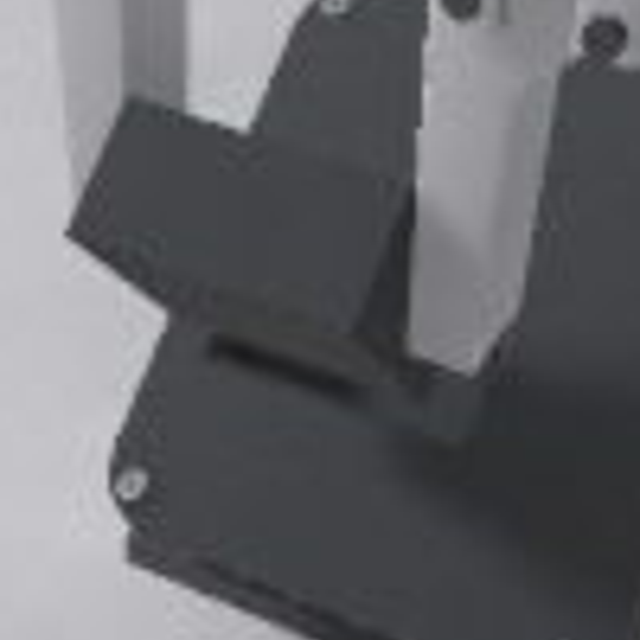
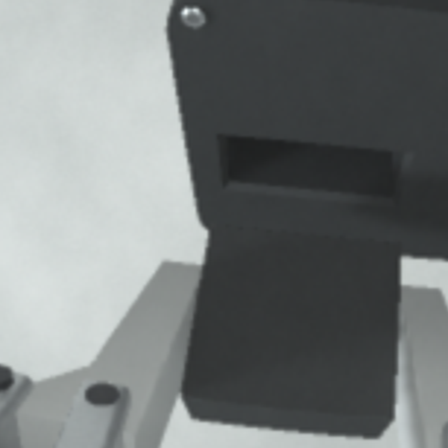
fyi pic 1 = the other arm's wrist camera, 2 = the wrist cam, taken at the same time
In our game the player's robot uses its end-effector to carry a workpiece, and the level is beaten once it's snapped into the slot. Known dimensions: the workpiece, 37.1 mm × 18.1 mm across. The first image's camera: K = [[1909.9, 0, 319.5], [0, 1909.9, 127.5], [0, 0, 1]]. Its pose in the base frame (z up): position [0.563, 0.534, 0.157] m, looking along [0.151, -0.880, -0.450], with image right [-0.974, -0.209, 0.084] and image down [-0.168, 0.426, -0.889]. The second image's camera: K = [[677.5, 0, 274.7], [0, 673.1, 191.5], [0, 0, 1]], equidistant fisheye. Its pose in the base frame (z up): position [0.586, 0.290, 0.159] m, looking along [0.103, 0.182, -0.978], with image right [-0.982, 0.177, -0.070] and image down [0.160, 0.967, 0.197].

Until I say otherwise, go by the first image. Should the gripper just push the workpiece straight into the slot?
Yes. It's lined up and straight, so slide it straight in.
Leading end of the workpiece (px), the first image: [319, 293]
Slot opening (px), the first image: [360, 333]
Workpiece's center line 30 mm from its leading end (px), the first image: [247, 222]
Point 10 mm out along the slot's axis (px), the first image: [341, 314]
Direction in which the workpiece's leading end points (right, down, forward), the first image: [0.27, 0.35, 0.90]
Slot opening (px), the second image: [312, 172]
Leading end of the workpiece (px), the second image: [303, 254]
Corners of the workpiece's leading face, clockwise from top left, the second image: [209, 223], [402, 242], [387, 281], [216, 264]
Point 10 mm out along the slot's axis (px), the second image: [308, 211]
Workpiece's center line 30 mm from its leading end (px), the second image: [288, 397]
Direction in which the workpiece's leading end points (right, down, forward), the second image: [0.11, -0.84, 0.53]
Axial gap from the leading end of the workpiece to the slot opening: 20 mm
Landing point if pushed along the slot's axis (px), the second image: [312, 172]
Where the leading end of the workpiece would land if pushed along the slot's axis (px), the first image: [359, 333]
